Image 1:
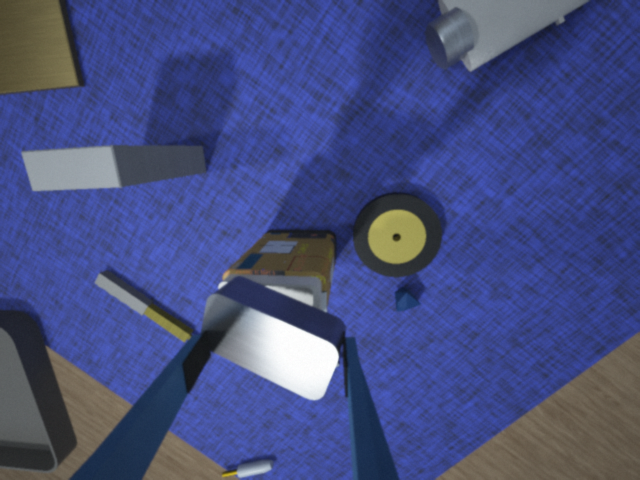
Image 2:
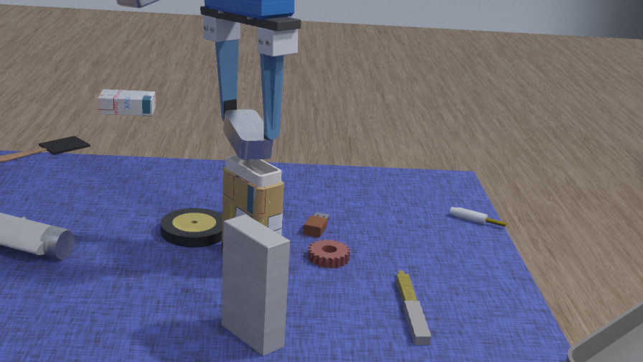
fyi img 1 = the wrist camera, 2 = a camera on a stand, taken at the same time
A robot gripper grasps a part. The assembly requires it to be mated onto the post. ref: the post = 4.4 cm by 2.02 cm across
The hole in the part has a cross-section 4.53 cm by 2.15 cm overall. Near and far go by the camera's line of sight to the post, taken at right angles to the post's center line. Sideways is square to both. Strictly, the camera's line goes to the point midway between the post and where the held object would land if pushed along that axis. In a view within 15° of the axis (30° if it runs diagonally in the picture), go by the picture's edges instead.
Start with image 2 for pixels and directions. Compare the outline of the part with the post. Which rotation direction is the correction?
Counterclockwise
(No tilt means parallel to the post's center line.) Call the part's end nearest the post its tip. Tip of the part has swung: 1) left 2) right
1
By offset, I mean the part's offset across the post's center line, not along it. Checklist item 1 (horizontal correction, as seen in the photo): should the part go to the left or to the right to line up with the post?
Right
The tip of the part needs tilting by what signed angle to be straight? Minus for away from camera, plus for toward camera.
+7.0°
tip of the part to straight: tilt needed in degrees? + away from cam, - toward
-7.0°
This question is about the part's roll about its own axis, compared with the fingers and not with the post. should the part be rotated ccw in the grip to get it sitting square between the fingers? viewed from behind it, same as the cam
yes
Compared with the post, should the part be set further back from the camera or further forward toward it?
Further forward
